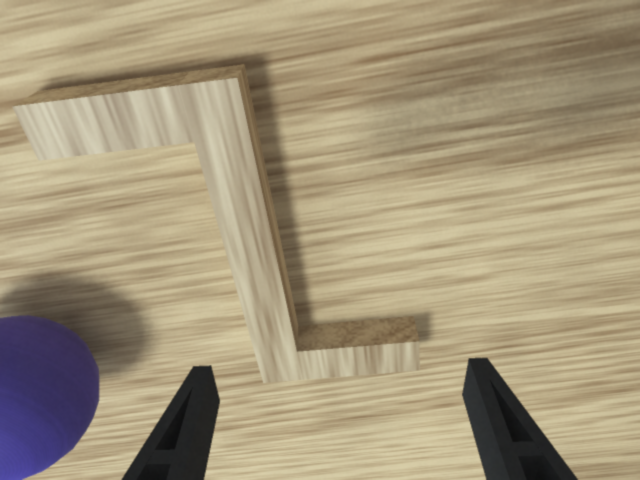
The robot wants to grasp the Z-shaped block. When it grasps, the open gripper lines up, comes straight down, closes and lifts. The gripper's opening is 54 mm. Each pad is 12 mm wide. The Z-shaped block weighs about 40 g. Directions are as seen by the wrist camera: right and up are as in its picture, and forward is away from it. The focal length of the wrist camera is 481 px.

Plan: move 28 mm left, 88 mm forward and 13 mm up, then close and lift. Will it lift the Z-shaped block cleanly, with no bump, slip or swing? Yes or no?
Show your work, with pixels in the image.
Open fingertips: [193, 286] and [328, 282]
Their height above the table: 9 mm
Way in: clear.
The fingers overlap it by 6 mm from their tips.
Width at the pads: 18 mm
Once gripped, the pads press on it head-on.
Weight: about 40 g
Center of mass: [255, 250], 15 mm horizontally from the middle of where it's gripped
The pads can hold that.
Answer: Yes

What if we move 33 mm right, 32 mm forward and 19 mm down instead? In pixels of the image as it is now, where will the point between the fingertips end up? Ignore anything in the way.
[452, 413]

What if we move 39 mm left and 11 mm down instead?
[158, 430]

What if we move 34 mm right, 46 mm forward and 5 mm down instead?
[442, 352]
